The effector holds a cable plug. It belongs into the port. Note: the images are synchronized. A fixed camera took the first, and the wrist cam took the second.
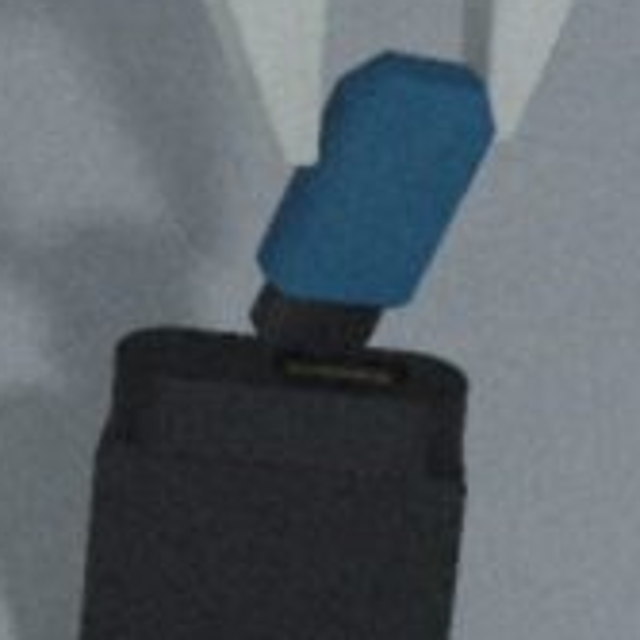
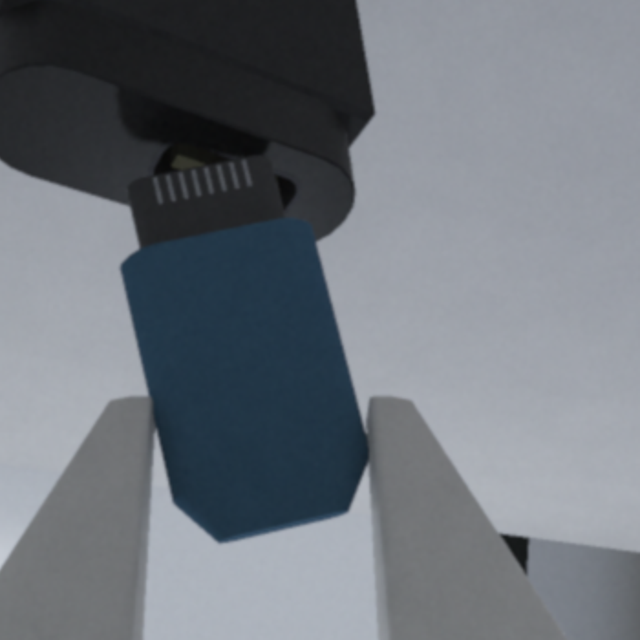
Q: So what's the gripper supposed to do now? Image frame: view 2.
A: Swing the cable plug's back end 10.1° left and 19.0° towards the camera, pivoting on its leading end. Roll it 27.6° clockwise, as seen from its back end. Move the cable plug 0.36 cm right and 0.46 cm away from the camera. Then guide it straight in.
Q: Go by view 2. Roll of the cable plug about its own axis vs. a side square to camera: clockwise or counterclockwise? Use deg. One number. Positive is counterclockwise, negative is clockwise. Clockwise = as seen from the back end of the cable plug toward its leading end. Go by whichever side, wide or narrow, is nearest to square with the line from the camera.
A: -5.5
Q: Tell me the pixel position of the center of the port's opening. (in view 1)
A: (340, 366)
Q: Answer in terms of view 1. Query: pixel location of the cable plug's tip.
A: (307, 331)
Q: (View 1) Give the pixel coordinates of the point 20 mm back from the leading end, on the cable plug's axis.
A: (360, 222)
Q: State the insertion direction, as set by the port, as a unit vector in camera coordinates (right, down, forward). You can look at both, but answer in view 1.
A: [-0.10, 0.98, 0.15]
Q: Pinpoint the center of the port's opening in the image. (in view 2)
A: (226, 182)
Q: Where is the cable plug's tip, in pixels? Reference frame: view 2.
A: (198, 178)
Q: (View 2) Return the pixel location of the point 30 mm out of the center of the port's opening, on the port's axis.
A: (237, 366)
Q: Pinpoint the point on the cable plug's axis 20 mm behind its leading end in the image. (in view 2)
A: (234, 324)
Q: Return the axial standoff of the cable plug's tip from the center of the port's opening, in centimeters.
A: 0.38
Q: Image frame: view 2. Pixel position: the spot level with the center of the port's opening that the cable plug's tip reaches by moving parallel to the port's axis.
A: (198, 157)
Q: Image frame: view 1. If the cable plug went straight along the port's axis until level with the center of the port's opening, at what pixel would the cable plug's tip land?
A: (305, 356)
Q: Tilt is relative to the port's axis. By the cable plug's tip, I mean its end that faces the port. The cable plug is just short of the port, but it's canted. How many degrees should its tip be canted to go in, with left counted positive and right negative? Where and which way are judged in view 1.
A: -17.7°
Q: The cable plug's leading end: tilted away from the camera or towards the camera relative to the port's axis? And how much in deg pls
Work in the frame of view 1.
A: 12.3° away
